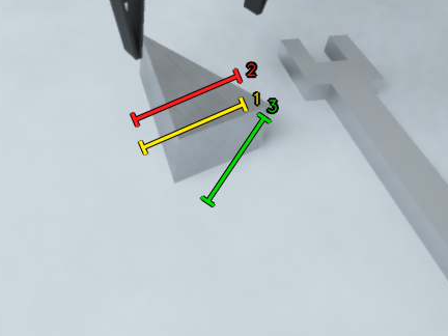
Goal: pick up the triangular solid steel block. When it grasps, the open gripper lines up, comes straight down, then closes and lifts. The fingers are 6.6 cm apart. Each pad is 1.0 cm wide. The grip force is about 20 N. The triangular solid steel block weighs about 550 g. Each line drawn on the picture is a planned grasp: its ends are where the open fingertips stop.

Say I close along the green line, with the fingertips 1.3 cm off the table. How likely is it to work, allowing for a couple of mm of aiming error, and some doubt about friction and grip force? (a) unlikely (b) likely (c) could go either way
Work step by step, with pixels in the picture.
Open fingertips: [207, 201] and [264, 117]
Way in: clear.
The fingers overlap it by 1.8 cm from their tips.
They meet a corner or a slope.
That's too steep for friction to hold.
Answer: a
